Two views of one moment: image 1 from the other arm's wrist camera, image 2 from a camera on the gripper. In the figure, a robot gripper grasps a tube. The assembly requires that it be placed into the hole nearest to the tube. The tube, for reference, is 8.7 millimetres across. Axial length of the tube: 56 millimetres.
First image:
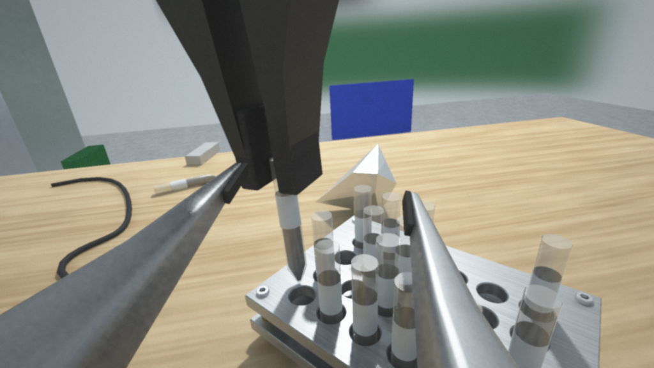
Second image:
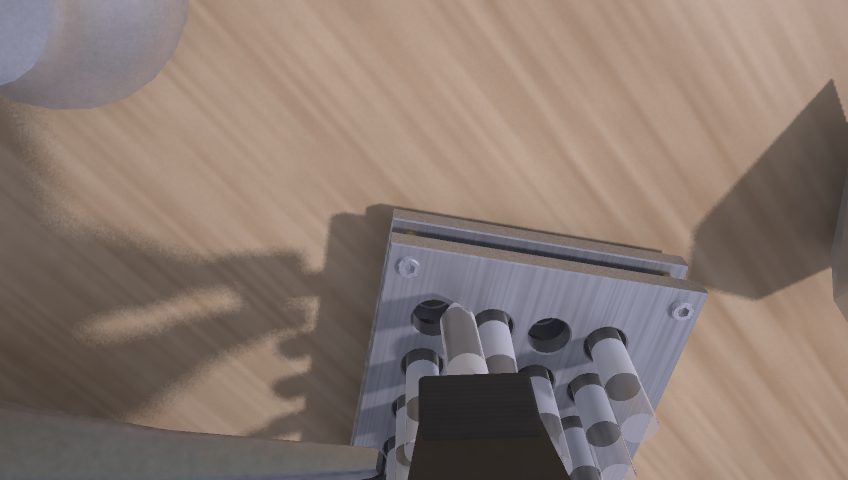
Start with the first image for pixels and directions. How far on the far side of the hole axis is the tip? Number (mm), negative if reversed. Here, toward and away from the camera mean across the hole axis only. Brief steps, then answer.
The first image: tip at (299, 281), hole at (302, 294)
The second image: tip at (454, 306), hole at (433, 319)
Let g be the gap along the axis, d the offset away from the first image's camera, and s the offset to the right in the first image
s ≈ -0.7 mm
In the first image it looks 5.9 mm out along the axis: 0.73 g + 0.68 d = 5.9
In the second image it looks -3.0 mm out along the axis: 0.57 g - 0.47 d + 0.68 s = -3.0
Solving: g = 1.4 mm, d = 7.1 mm
Answer: 7.1
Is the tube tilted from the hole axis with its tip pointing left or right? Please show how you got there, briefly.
Tip at (299, 281)
30 mm back along its center line: (290, 219)
If it were straight, that would be at (292, 222)
The difference has a component of 2.3 px left
At about 2.49 px/mm, that's 2.3 / 2.49 = 0.9 mm
Its back end leans asin(0.9 / 30) = 2° that way, so its tip points right
Answer: Right
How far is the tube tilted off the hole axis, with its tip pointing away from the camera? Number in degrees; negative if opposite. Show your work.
Tip at (299, 281)
30 mm back along its center line: (290, 219)
If it were straight, that would be at (292, 222)
The difference has a component of 2.9 px away from the camera
At about 1.25 px/mm, that's 2.9 / 1.25 = 2.3 mm
Its back end leans asin(2.3 / 30) = 4° that way, so its tip points towards the camera
Answer: -4
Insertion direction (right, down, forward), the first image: [0.05, 0.91, 0.41]
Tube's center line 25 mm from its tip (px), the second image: (465, 362)
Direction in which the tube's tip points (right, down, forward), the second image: [-0.05, -0.40, 0.91]
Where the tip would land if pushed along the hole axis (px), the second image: (454, 303)
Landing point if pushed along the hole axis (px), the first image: (299, 283)
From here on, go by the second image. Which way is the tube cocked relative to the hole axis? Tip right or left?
Left
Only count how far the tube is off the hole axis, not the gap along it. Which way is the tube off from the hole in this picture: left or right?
right
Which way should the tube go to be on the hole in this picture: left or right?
left
